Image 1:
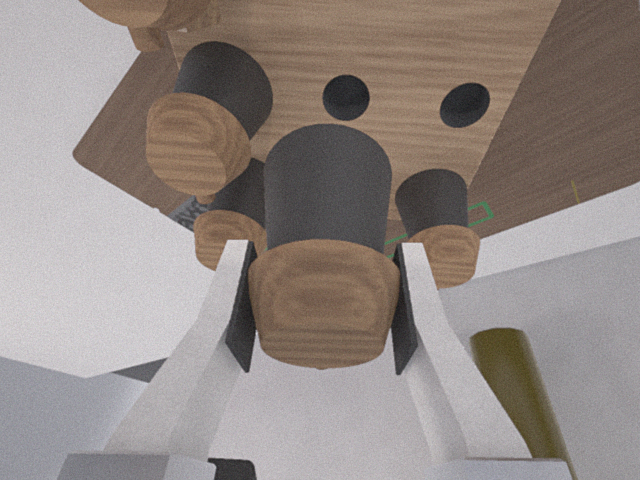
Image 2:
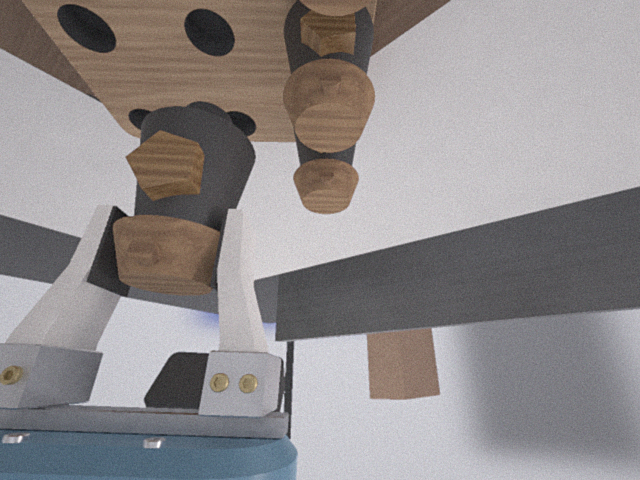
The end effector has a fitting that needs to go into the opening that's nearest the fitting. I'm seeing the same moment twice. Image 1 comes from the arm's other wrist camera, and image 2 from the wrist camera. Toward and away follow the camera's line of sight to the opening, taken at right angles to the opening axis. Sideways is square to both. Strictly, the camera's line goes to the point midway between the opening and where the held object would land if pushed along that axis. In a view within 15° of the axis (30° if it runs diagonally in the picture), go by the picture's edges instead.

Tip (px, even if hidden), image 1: [328, 153]
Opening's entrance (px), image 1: [345, 99]
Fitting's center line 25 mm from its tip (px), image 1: [327, 196]
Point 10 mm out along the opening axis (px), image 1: [345, 109]
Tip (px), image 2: [208, 119]
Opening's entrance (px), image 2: [210, 34]
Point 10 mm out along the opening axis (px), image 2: [207, 47]
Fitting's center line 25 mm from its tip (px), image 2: [197, 163]
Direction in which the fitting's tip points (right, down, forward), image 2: [0.03, -0.92, 0.40]
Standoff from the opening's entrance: 53.3 mm
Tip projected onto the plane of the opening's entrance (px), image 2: [223, 42]
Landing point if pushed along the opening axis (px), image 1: [334, 90]
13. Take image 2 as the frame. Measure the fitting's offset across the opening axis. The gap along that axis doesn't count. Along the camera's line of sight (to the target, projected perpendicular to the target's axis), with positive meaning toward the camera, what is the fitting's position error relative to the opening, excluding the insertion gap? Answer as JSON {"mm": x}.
{"mm": -1.2}
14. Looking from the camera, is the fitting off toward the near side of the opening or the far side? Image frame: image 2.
Far side
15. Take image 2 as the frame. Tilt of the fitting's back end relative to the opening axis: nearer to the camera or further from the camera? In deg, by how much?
1° further
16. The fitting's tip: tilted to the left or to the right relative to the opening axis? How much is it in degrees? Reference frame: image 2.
2° right
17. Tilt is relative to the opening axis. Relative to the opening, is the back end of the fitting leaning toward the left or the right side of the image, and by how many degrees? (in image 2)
Toward the left side, 2 degrees
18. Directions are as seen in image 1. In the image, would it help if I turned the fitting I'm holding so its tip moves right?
Yes
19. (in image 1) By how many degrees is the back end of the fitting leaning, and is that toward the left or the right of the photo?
2°, toward the right.
